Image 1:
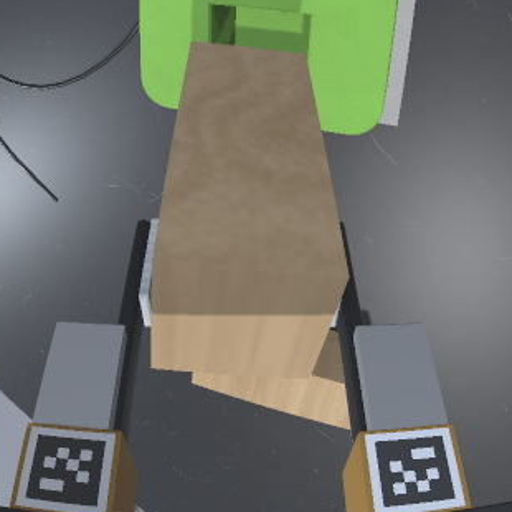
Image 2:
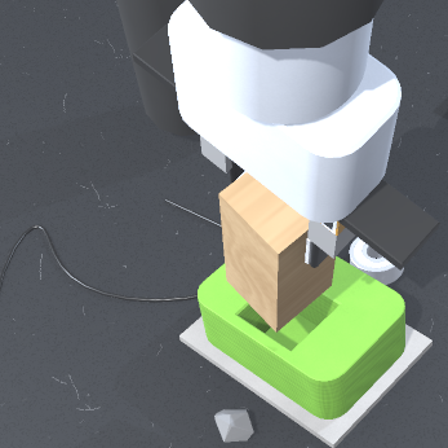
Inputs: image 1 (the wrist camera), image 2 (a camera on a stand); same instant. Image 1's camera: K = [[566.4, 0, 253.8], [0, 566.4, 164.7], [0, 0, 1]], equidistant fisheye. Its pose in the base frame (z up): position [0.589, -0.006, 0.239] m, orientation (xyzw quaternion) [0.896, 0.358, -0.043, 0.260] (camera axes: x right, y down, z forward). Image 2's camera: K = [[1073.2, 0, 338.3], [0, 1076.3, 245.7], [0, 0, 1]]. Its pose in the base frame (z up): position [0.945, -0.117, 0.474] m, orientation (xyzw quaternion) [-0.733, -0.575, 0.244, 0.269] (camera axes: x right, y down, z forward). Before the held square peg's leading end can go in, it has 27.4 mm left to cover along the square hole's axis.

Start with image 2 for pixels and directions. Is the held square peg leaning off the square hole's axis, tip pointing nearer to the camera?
no
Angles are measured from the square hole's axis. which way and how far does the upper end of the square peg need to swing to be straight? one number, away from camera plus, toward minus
+18.8°
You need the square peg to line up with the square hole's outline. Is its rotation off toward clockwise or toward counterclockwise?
It's off toward clockwise.
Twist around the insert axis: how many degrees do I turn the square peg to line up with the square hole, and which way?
6.3°, counterclockwise
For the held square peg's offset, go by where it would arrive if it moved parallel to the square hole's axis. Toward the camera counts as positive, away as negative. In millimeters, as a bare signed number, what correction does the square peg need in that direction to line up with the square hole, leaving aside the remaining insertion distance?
-5.4
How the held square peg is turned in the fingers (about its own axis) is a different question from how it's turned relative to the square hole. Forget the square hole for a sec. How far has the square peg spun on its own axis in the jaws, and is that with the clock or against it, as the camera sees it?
6.6 degrees with the clock
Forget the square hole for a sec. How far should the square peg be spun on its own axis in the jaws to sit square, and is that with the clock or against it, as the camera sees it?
6.6 degrees against the clock
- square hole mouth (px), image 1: (257, 58)
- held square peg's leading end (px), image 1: (241, 96)
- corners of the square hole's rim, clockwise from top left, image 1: (210, 4), (310, 14), (302, 111), (209, 98)
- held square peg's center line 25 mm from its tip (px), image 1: (241, 138)
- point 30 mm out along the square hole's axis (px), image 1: (233, 82)
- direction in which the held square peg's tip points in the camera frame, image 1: [-0.02, -0.60, 0.80]
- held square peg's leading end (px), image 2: (279, 283)
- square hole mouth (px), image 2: (288, 308)
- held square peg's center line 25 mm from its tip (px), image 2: (279, 263)
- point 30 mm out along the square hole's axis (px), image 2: (283, 270)
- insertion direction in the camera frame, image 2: [0.05, 0.68, 0.74]
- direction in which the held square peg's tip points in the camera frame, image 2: [-0.06, 0.41, 0.91]
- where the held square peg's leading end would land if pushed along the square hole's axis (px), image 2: (283, 317)
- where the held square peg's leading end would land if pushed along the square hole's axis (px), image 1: (261, 73)
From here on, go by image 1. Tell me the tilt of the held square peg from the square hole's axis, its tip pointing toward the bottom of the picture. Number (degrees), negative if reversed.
-10.4
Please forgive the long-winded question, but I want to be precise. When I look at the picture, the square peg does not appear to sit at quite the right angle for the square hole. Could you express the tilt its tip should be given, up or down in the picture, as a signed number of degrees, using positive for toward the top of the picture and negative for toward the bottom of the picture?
-10.4°
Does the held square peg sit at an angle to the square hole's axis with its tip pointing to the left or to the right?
left
